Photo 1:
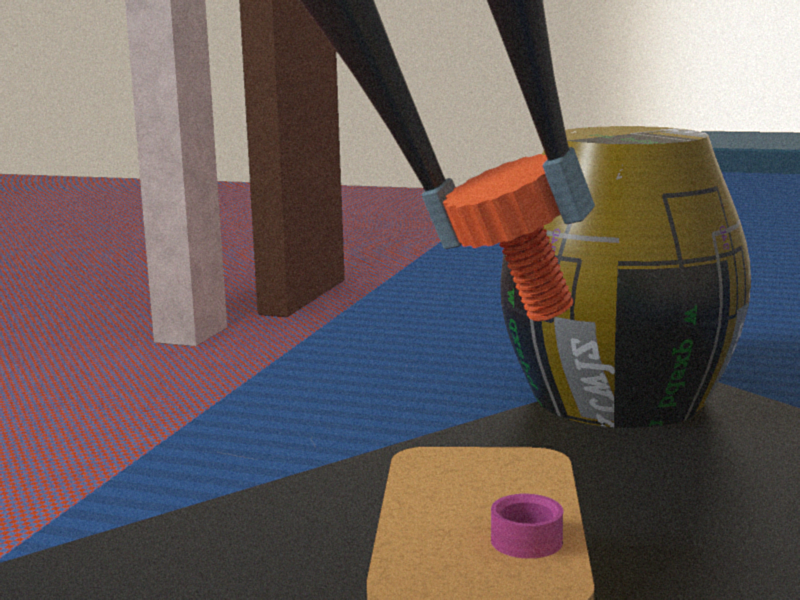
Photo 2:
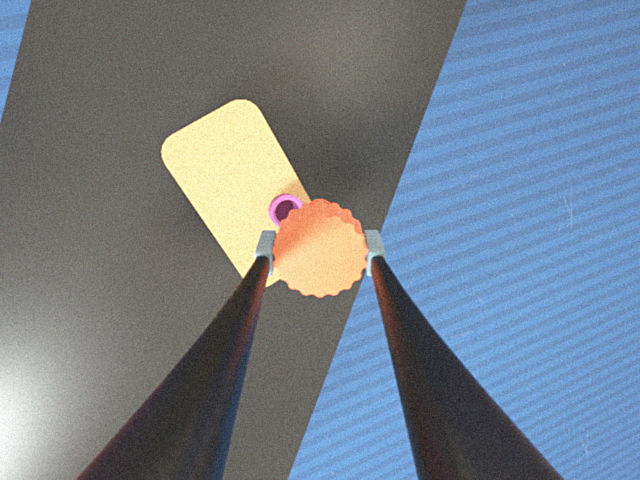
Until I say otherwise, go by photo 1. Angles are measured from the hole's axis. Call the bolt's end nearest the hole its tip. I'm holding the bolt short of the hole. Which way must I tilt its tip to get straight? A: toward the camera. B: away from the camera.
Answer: A
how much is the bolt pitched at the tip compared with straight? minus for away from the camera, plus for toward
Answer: -7°
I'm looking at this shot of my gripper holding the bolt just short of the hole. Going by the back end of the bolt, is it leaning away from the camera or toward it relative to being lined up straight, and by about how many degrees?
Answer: Toward the camera, 7°
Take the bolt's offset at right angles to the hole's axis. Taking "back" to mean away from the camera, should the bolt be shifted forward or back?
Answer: forward
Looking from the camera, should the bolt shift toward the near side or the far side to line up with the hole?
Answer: Near side
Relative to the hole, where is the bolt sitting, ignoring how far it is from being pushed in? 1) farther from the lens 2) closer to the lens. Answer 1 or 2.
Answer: 1
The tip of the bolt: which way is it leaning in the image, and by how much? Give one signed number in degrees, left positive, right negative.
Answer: -21°
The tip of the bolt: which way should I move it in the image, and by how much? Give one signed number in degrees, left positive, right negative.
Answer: 21°
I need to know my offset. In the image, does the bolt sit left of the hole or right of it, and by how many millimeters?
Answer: Right of it, 5.4 mm
